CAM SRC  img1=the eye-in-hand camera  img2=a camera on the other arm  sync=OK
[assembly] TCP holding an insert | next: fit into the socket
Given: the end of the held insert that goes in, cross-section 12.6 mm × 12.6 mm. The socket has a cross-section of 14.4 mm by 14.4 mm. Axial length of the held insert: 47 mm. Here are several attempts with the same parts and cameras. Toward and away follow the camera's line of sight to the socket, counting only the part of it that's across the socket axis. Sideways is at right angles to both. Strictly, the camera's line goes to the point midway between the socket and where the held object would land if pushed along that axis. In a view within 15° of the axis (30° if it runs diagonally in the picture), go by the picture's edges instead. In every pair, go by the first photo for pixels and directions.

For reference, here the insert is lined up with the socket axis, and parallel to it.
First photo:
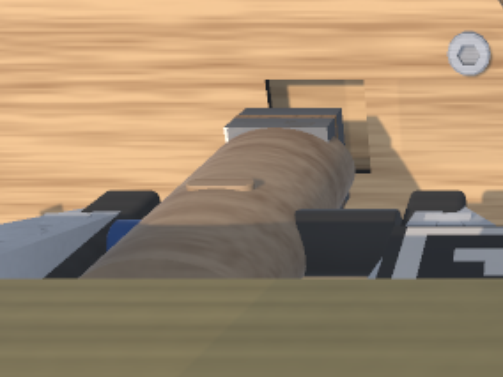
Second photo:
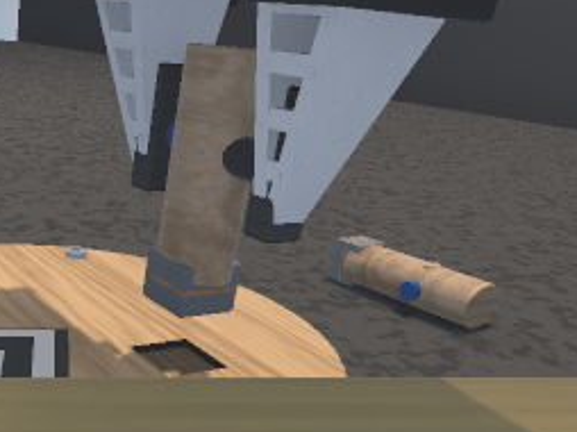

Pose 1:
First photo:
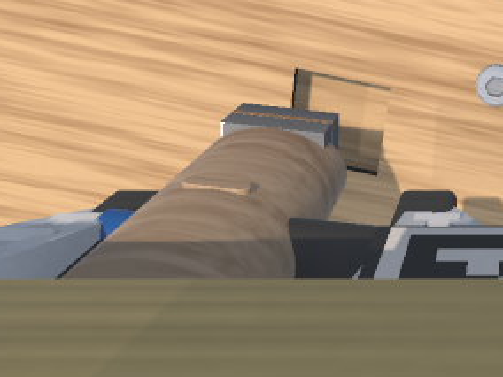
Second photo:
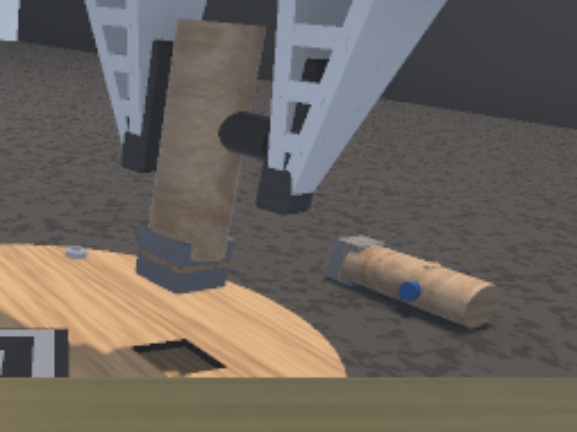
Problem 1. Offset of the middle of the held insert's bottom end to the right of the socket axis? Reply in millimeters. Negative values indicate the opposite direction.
-3
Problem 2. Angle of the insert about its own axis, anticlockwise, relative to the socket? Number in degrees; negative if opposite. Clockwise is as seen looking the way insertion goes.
6
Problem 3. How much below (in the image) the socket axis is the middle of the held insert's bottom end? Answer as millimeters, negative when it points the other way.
0
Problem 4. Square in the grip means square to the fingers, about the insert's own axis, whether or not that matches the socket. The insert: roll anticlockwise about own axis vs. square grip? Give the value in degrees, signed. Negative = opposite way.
-7

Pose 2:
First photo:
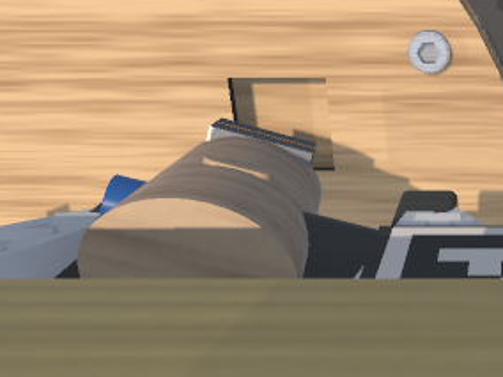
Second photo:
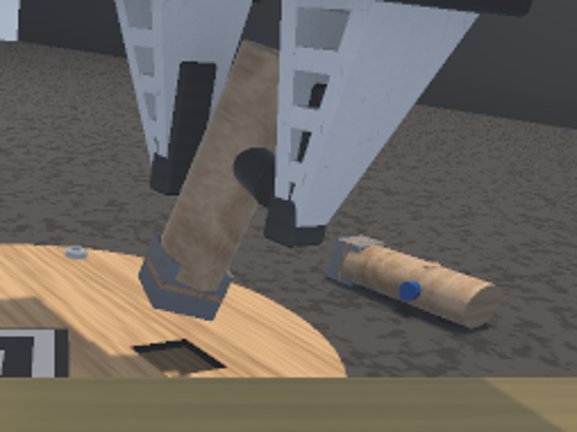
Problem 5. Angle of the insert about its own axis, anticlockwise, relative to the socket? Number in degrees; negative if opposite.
-18
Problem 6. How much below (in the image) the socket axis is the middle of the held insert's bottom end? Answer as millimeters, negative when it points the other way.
3
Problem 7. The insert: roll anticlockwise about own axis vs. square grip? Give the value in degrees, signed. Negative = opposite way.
-17

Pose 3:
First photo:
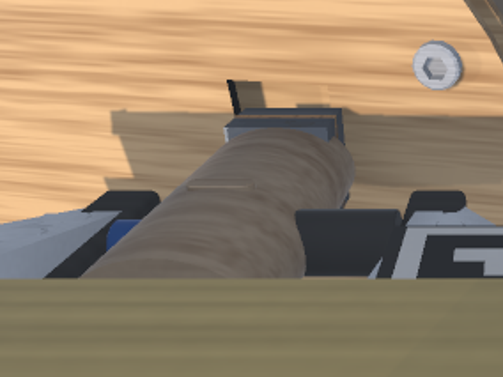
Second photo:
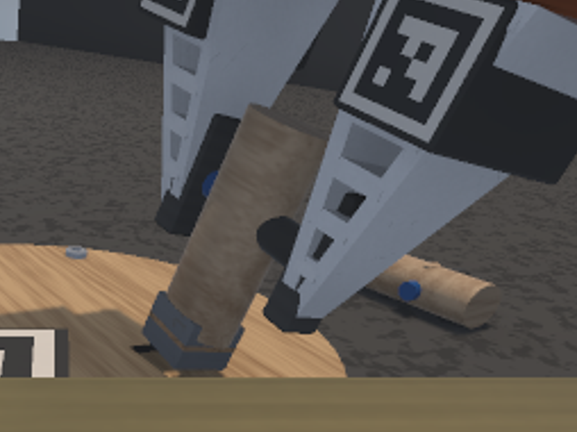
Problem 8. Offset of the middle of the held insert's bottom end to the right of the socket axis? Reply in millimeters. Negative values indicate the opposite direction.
3
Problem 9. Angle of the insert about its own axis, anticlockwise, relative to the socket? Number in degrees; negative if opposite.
0
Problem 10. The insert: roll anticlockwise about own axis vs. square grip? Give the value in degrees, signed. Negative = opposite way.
0

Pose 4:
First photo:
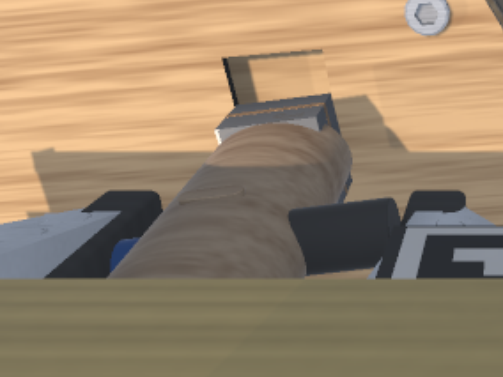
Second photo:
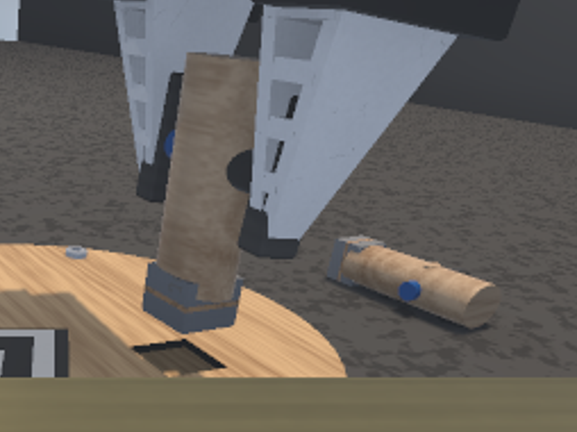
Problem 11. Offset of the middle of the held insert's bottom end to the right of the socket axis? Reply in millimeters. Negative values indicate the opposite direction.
4
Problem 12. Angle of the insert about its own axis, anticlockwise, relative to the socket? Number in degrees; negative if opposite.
3
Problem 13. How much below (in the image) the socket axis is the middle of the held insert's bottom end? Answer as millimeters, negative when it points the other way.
2
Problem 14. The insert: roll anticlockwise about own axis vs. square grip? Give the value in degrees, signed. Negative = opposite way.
7
